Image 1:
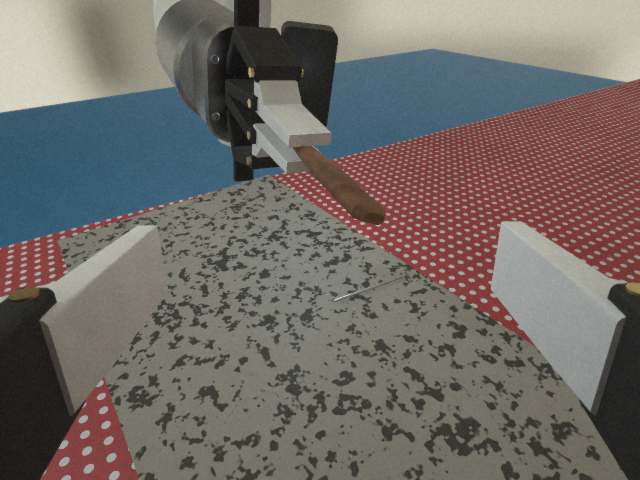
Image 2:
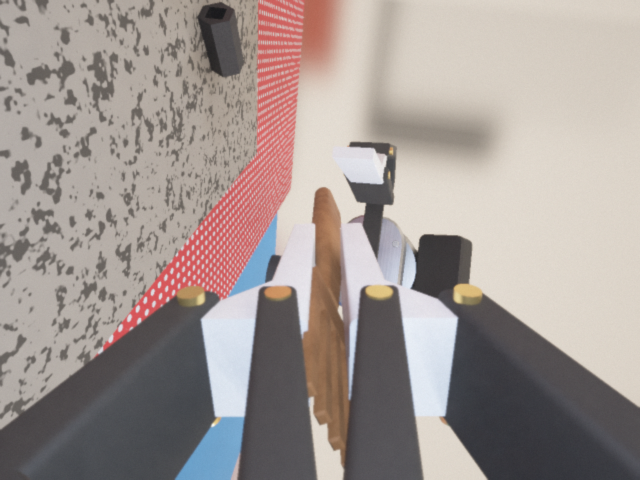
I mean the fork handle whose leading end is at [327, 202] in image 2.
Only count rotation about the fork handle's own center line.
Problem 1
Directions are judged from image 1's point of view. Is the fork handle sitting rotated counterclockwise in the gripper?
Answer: No

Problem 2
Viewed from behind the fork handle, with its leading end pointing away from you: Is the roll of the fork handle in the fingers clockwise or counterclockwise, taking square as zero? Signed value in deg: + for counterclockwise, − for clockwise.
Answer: 22
